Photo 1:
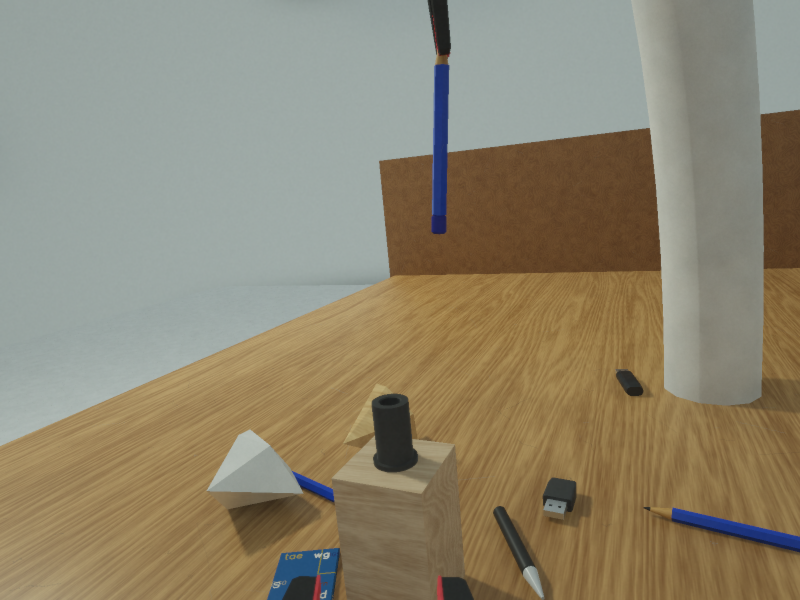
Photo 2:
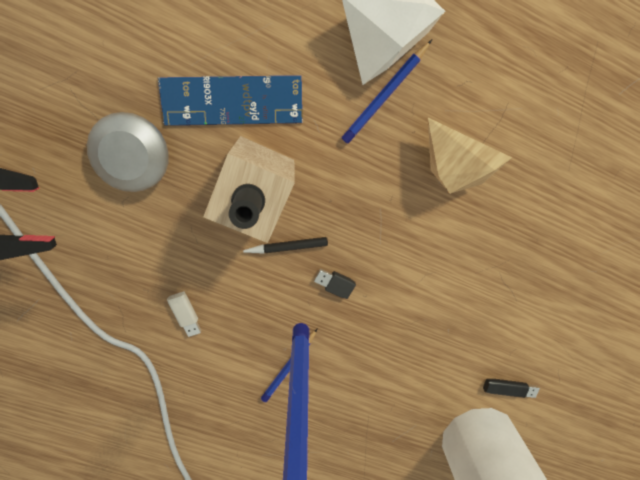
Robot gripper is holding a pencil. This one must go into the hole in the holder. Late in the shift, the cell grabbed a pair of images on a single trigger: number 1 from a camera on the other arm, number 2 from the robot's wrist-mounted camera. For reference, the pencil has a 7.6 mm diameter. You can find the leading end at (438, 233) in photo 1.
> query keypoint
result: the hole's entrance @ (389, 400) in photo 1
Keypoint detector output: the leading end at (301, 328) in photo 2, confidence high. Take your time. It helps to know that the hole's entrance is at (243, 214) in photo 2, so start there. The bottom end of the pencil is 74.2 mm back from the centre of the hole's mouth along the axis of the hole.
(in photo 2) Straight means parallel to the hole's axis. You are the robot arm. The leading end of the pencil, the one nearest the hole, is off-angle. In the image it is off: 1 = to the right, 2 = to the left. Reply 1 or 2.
1

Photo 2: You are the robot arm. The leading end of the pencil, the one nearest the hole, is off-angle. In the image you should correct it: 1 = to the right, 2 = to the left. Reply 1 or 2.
2

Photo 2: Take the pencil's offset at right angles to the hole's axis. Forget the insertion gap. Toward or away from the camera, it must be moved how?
Toward the camera

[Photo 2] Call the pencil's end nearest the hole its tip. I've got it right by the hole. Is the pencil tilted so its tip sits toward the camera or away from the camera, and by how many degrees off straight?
Tip toward the camera, 6°

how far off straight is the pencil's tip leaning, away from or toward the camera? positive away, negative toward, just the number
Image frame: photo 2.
-6°

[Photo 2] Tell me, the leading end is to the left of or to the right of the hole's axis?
Right
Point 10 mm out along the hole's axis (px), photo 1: (387, 380)
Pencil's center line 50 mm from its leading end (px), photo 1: (440, 130)
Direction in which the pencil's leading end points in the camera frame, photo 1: [0.00, 0.97, 0.23]
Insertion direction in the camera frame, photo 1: [0.09, 0.98, 0.18]
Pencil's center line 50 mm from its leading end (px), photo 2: (297, 413)
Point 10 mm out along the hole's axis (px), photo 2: (242, 220)
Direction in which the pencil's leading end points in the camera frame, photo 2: [0.00, -0.46, 0.89]
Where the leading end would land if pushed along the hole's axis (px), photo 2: (298, 262)
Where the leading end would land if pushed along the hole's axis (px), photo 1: (449, 372)

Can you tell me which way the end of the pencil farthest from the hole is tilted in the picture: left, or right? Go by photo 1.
Right

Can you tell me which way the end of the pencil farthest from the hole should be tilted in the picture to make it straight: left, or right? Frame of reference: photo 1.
Left

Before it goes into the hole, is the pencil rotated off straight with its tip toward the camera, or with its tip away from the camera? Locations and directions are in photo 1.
It's rotated with its tip away from the camera.

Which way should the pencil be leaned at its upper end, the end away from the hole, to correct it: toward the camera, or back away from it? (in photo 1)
Back away from it
